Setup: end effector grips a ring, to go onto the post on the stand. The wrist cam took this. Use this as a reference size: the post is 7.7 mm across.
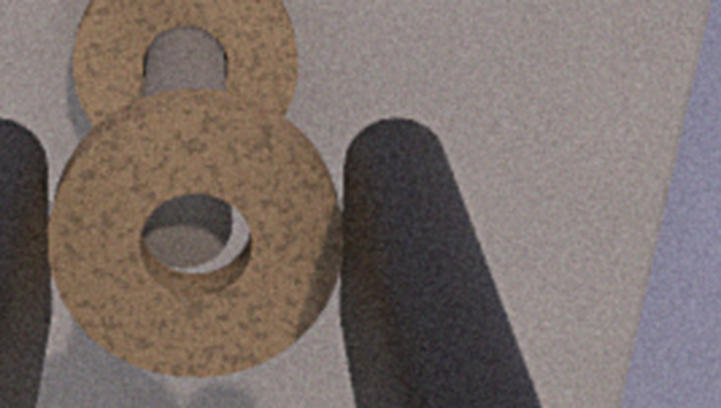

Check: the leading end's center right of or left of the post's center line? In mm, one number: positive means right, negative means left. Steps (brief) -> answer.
Leading end at (195, 223), post at (182, 222)
Gap along the axis ≈ 0.1 mm
Pushed straight on, it lands at (195, 222)
Its miss has a component of 12.8 px right
Scale that way ≈ 13.05 px/mm
Offset = 12.8 / 13.05 = 1.0 mm
=> 1.0
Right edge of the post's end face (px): (232, 223)
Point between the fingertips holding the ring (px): (195, 234)
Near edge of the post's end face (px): (183, 176)
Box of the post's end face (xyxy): [133, 176, 232, 268]
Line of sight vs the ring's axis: 23 degrees
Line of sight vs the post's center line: 23 degrees
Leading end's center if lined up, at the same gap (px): (182, 223)
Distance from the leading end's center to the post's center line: 1.0 mm
